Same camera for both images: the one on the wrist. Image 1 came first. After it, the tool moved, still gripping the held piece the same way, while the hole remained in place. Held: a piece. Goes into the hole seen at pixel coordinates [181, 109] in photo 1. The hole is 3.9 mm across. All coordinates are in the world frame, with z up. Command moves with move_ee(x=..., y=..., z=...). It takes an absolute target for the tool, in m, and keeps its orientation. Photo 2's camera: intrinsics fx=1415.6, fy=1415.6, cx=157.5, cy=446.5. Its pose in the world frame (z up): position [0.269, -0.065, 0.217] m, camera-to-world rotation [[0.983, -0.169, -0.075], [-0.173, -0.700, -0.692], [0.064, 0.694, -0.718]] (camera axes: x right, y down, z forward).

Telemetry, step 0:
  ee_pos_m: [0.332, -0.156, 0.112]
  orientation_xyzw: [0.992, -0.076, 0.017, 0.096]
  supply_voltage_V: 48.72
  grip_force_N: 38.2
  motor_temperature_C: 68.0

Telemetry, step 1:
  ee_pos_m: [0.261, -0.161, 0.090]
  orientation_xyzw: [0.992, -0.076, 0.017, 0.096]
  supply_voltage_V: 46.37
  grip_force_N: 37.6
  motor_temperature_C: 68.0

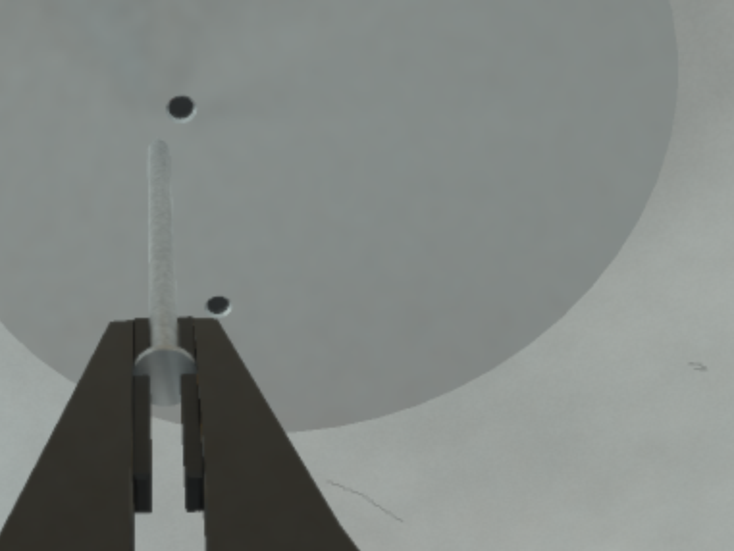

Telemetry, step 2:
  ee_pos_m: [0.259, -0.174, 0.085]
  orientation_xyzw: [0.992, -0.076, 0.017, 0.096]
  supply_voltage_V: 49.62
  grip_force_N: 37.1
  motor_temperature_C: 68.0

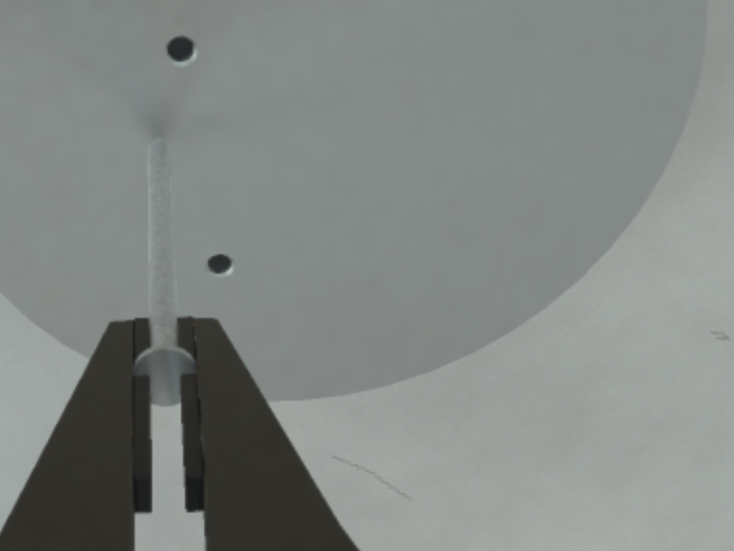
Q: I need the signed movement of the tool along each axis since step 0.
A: [-0.073, -0.018, -0.027]
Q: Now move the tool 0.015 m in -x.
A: move_ee(x=0.244, y=-0.174, z=0.085)
